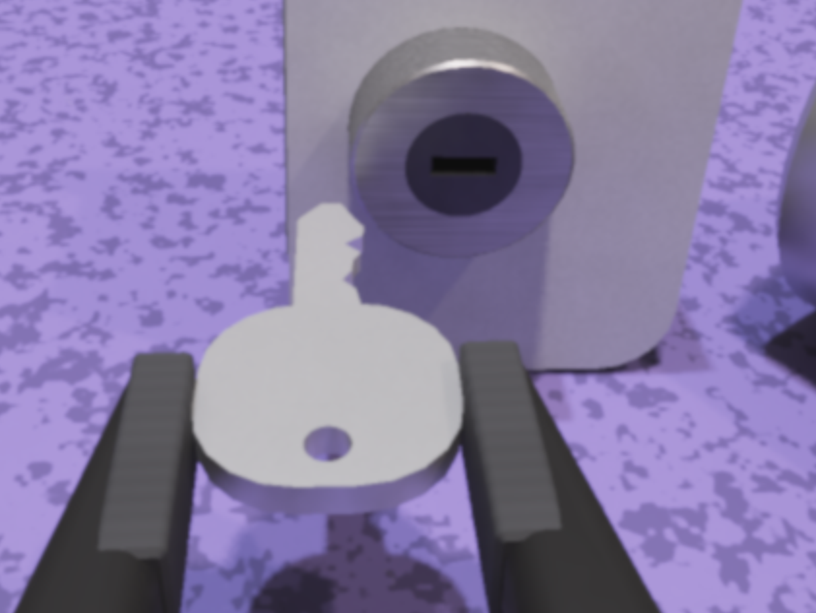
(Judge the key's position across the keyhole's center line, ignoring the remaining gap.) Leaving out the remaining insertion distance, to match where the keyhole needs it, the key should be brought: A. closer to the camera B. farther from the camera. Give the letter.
A
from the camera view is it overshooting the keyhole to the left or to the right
to the left
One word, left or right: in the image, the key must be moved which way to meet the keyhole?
right
